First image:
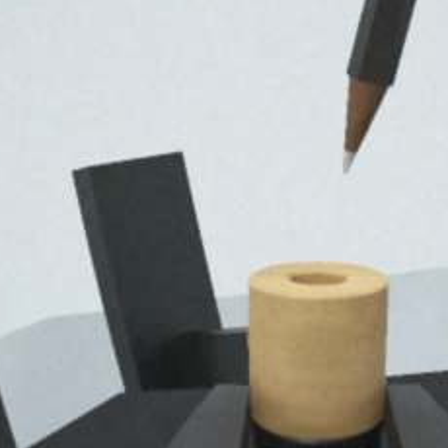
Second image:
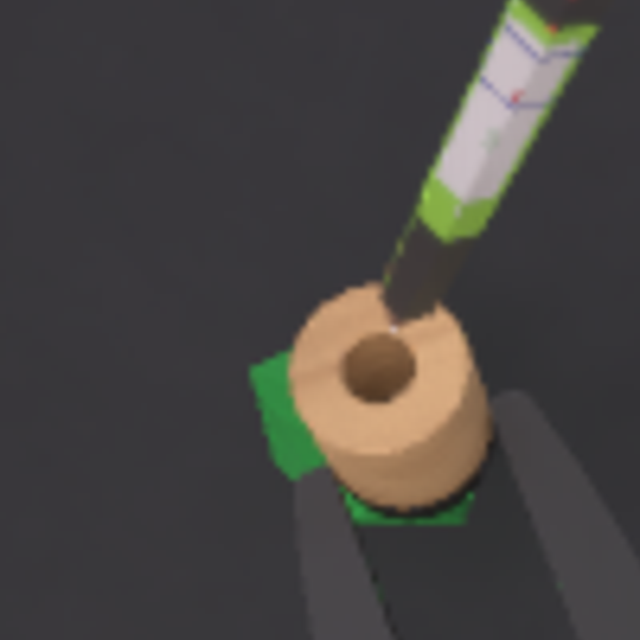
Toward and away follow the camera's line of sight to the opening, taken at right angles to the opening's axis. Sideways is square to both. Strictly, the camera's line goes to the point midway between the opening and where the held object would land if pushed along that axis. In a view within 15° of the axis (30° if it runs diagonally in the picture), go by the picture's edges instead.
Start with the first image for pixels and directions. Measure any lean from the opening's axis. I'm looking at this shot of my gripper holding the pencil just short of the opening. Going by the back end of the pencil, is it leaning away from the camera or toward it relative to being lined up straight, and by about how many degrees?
Toward the camera, 11°
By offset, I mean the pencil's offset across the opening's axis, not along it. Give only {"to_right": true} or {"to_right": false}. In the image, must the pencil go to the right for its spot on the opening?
{"to_right": false}
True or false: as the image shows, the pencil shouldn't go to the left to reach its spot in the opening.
False
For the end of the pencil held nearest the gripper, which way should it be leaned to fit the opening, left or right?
left
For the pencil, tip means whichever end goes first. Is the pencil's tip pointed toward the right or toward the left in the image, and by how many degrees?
Toward the left, 14°
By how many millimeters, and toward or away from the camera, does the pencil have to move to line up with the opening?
3 mm away from the camera.
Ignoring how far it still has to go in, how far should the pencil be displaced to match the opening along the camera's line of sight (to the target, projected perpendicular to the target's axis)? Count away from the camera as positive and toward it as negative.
+3 mm
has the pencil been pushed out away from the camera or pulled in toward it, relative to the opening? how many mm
pulled in toward the camera, 3 mm
